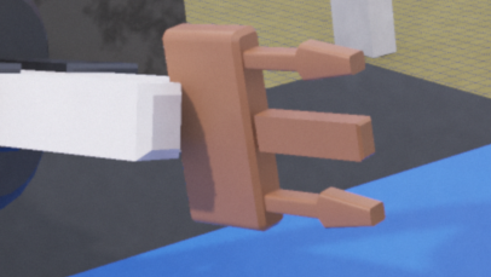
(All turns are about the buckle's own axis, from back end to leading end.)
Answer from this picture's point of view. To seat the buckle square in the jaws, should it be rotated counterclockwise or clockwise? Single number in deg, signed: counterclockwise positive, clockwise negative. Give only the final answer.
-16
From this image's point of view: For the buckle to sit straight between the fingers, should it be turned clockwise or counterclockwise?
clockwise
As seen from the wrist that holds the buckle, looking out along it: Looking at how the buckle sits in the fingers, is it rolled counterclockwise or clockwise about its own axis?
clockwise
